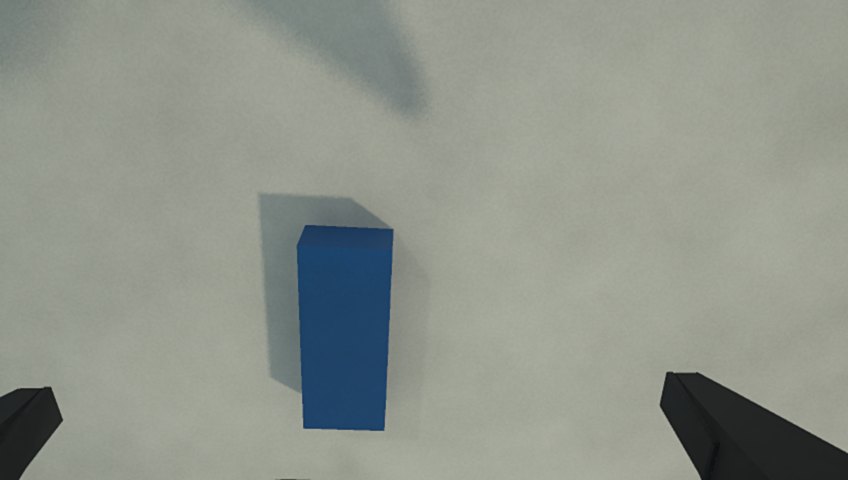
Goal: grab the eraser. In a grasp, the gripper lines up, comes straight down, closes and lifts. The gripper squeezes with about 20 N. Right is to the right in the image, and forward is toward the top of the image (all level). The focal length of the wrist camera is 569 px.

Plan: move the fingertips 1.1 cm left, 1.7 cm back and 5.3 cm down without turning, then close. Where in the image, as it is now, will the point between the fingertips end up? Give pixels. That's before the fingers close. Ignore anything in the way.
[341, 314]

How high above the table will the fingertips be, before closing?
0.3 cm

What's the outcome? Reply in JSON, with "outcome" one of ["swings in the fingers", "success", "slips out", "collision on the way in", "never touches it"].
{"outcome": "success"}

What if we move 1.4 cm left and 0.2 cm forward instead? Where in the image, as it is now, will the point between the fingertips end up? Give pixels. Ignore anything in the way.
[286, 387]
